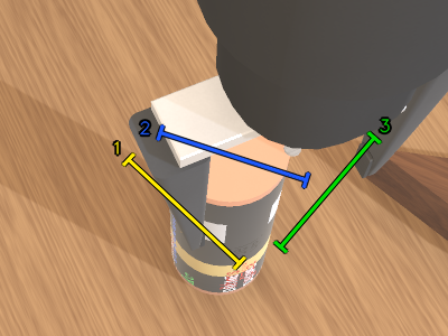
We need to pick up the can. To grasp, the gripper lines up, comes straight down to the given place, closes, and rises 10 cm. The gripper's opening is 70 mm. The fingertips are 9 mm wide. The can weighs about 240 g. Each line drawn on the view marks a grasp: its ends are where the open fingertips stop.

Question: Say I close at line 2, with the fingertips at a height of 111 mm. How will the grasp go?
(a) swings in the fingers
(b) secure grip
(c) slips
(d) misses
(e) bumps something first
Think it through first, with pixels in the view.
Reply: Open fingertips: (160, 132) and (306, 180)
Way in: clear.
The fingers overlap it by 23 mm from their tips.
Width at the pads: 52 mm
Once gripped, the pads press on it about 5° from head-on.
Weight: about 240 g
Center of mass: (222, 205), 6 mm horizontally from the middle of where it's gripped
The pads can hold that.
Answer: b
